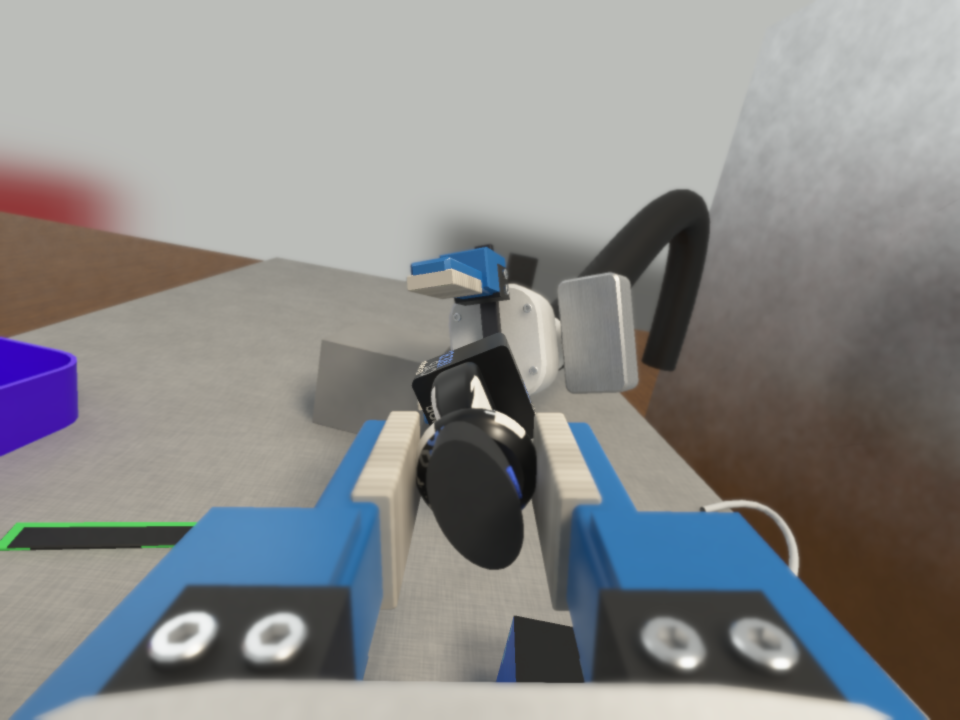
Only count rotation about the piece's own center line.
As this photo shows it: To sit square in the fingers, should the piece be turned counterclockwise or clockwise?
Clockwise

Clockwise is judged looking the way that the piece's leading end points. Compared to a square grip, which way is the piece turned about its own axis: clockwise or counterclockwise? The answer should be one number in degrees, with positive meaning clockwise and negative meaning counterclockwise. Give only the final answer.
-23

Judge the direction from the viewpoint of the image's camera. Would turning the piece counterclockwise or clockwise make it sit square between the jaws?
Clockwise

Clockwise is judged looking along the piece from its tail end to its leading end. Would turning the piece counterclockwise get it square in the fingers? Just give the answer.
No
